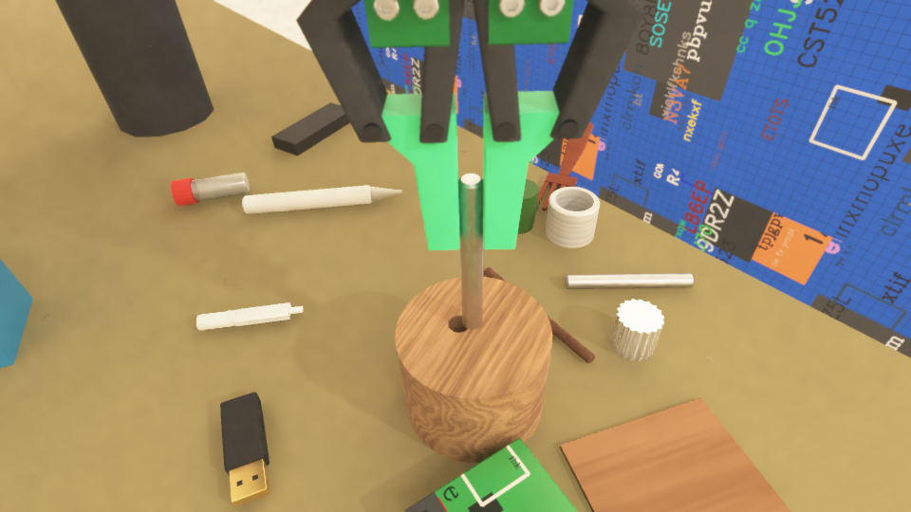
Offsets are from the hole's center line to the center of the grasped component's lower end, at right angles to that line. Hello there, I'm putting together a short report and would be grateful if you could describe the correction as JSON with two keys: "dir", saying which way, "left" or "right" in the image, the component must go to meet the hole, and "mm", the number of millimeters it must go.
{"dir": "left", "mm": 4.8}

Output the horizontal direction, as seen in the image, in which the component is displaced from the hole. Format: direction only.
right
